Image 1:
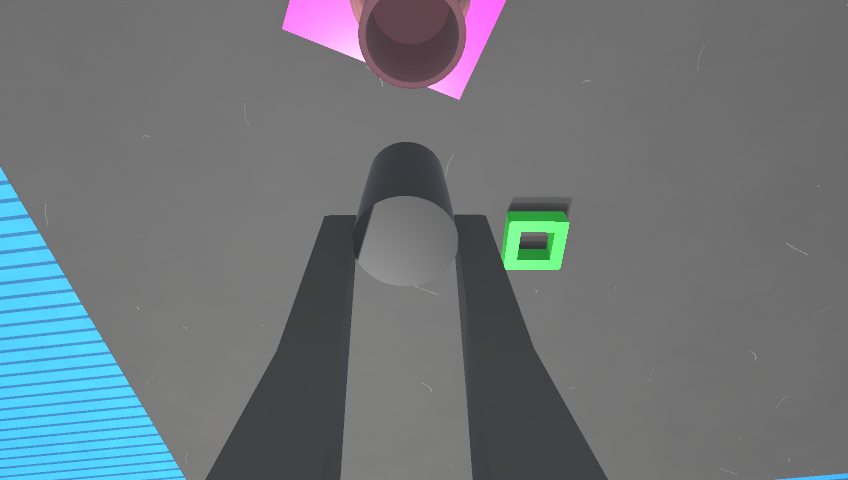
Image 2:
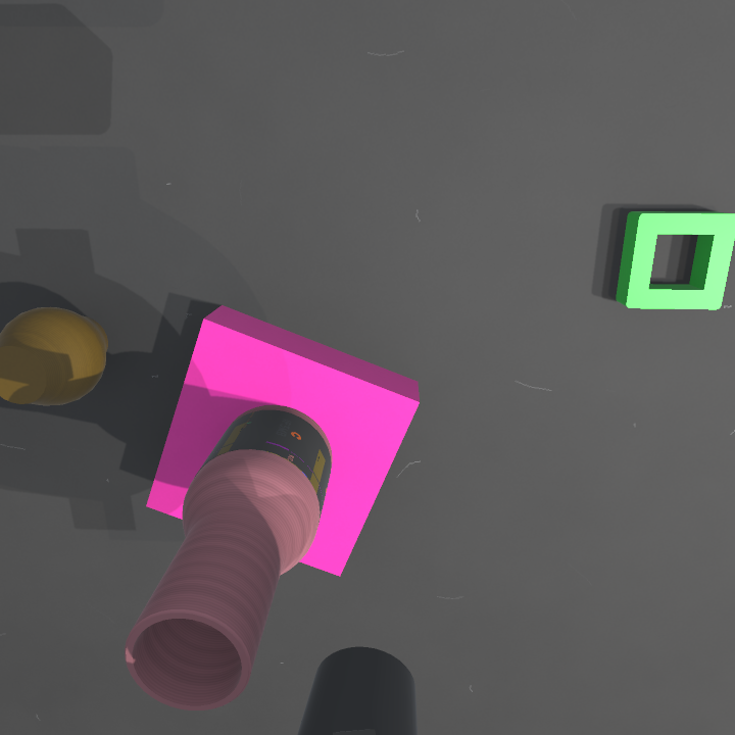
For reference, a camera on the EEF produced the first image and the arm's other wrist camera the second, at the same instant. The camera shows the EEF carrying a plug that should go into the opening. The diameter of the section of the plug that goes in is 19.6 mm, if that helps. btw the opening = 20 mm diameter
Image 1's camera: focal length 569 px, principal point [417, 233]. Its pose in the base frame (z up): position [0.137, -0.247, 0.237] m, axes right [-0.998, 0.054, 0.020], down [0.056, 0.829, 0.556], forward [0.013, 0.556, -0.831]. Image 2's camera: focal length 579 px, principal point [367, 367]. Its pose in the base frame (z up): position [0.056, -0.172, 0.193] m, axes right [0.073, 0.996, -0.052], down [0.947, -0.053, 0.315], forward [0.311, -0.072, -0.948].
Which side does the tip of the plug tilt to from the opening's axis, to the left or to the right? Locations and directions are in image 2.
right

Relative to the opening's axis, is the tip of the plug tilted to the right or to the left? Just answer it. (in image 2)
right

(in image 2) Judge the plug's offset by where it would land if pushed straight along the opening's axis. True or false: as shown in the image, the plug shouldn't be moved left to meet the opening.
False

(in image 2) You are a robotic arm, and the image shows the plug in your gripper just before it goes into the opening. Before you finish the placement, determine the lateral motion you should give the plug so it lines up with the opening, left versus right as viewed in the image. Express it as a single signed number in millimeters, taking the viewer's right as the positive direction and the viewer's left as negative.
-32 mm

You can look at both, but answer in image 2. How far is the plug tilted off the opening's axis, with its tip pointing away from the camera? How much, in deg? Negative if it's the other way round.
-1
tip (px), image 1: [406, 176]
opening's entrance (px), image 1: [412, 36]
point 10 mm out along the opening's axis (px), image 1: [413, 50]
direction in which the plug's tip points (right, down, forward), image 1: [-0.01, -0.51, 0.86]
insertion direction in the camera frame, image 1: [-0.02, -0.56, 0.83]
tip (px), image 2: [364, 686]
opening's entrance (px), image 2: [186, 663]
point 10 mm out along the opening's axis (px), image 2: [165, 712]
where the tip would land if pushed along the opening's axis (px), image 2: [365, 675]
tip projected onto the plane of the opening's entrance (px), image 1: [406, 171]

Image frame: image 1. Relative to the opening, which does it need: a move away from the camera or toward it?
toward

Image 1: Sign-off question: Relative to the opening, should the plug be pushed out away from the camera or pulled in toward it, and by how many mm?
In toward the camera, 32 mm
